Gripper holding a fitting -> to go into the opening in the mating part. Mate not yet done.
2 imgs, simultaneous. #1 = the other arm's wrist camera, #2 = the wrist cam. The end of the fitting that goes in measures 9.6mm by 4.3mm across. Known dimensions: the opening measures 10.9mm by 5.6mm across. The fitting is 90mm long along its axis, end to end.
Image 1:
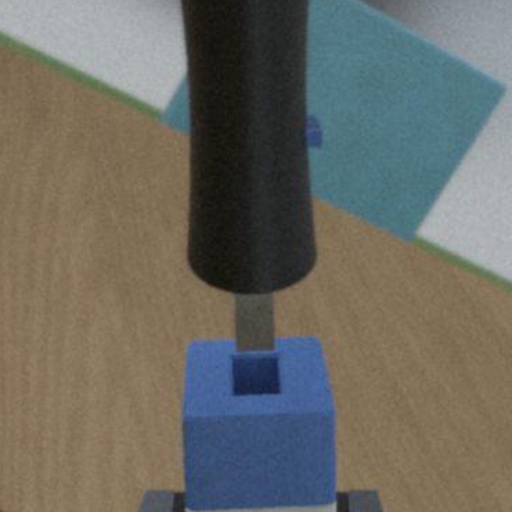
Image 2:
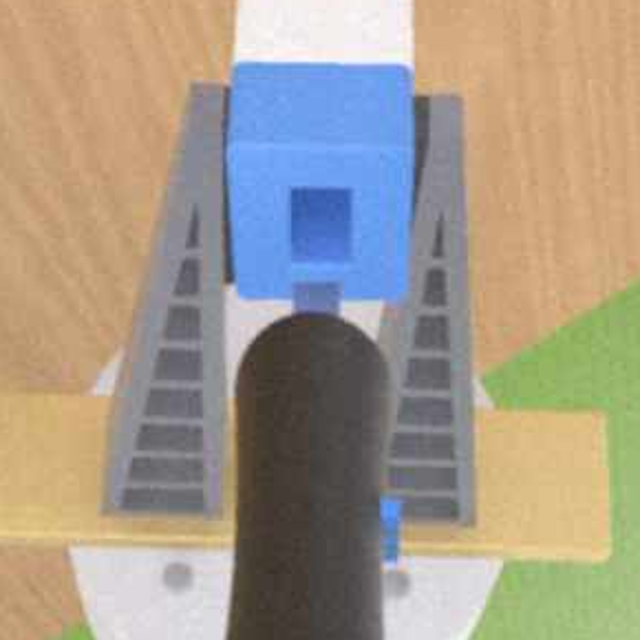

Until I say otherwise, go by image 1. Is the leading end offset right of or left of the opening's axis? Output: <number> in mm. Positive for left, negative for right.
0.1
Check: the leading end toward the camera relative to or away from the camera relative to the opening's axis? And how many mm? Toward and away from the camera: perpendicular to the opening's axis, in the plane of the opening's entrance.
Toward, 4.3 mm
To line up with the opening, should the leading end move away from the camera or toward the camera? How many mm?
Away, 4.3 mm
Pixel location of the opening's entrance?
(256, 373)
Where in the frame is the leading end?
(254, 334)
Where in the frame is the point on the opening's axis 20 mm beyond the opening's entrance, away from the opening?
(252, 211)
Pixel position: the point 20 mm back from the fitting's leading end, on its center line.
(249, 165)
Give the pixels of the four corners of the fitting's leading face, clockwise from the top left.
(236, 319), (270, 318), (273, 350), (236, 352)
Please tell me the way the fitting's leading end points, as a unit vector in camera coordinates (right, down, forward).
[0.02, 0.97, 0.23]
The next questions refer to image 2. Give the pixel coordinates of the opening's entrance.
(320, 229)
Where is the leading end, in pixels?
(317, 312)
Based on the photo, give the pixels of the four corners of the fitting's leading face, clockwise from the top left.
(294, 282), (339, 282), (339, 341), (296, 340)
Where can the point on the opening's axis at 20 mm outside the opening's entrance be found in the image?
(315, 400)
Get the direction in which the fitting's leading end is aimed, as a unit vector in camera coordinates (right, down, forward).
[0.01, -0.79, 0.61]
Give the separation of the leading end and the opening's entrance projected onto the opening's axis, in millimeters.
6.7 mm
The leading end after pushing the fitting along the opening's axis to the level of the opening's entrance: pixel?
(319, 258)
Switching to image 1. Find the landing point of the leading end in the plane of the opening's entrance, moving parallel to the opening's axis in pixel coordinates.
(255, 389)
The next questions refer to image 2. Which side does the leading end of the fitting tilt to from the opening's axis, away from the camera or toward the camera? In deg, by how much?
Toward, 1 degree
